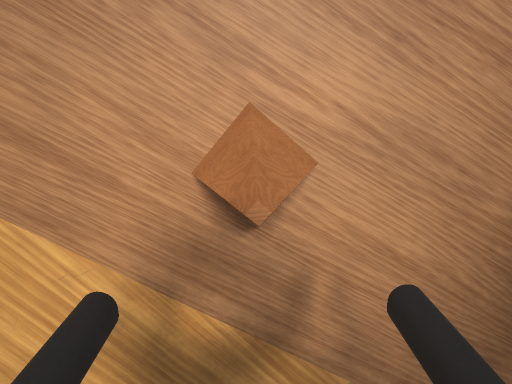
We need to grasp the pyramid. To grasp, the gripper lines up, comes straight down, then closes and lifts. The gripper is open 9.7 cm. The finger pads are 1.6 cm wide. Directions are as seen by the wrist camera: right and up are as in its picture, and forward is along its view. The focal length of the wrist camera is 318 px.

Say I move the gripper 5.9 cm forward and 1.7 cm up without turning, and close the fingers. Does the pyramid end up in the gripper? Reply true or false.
false

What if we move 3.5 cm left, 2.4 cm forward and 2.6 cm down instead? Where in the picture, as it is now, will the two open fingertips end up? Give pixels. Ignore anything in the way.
[62, 349] and [284, 343]

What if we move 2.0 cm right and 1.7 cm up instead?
[175, 261] and [441, 255]

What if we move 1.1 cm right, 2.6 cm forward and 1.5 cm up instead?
[170, 252] and [388, 248]

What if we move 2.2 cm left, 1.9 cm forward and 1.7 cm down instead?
[87, 333] and [316, 327]

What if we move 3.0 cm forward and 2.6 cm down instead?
[146, 341] and [358, 335]

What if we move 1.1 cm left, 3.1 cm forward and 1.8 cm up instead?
[123, 244] and [334, 239]
